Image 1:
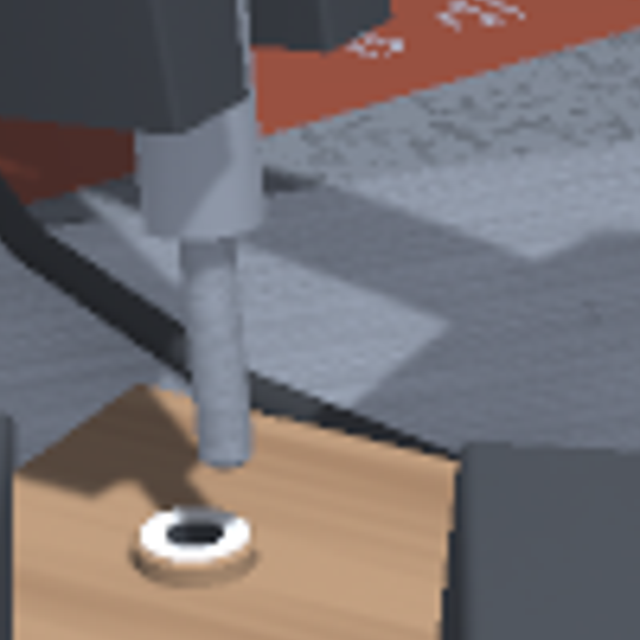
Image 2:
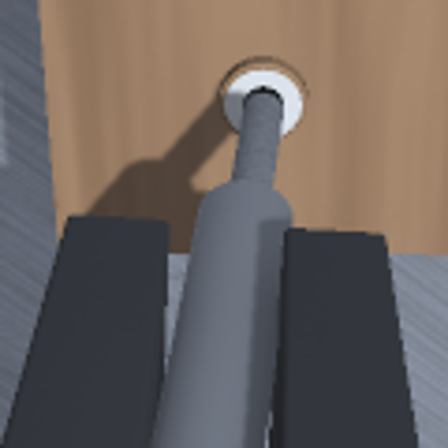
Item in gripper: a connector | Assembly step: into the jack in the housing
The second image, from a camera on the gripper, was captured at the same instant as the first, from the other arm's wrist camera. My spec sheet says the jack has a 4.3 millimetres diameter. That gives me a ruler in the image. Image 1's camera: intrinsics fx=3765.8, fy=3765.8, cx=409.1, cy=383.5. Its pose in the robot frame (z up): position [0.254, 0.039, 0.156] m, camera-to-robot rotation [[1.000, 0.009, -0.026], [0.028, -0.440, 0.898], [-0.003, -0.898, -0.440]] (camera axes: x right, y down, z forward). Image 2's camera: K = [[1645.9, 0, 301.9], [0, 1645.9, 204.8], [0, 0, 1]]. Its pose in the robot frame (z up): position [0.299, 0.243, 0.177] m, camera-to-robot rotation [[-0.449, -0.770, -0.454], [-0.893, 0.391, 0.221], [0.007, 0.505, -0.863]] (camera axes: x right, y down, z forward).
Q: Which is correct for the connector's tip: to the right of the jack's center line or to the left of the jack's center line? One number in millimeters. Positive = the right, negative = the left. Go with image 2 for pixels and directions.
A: 0.1

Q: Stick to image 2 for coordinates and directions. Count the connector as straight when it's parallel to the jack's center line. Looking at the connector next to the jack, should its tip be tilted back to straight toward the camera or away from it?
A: Its tip should be tilted back away from the camera.

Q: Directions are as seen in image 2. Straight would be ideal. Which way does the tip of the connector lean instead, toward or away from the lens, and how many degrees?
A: Toward the lens, 7°

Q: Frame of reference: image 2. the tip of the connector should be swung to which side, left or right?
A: left

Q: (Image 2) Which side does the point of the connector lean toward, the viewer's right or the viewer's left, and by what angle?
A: The viewer's right, 4°

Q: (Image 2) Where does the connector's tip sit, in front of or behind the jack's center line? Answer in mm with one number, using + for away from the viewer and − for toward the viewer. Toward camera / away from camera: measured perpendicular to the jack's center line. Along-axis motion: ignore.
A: -3.2

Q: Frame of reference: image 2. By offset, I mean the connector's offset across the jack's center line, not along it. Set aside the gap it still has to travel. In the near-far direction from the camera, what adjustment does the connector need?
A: Move it farther from the camera.
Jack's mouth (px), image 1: [194, 534]
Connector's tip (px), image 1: [227, 463]
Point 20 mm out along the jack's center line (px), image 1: [186, 284]
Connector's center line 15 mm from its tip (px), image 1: [208, 263]
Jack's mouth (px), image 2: [263, 104]
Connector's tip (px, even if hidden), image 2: [264, 107]
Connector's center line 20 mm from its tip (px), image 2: [243, 232]
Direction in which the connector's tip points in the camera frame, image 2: [0.07, -0.61, 0.79]
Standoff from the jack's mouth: 6.7 mm
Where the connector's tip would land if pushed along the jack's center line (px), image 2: [265, 77]
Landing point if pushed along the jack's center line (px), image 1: [229, 545]

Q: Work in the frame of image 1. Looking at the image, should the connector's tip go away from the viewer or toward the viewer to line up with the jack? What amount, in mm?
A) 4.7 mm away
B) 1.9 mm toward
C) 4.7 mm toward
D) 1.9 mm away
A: D

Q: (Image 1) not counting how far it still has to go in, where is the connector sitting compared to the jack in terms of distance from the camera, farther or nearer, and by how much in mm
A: nearer, 1.9 mm
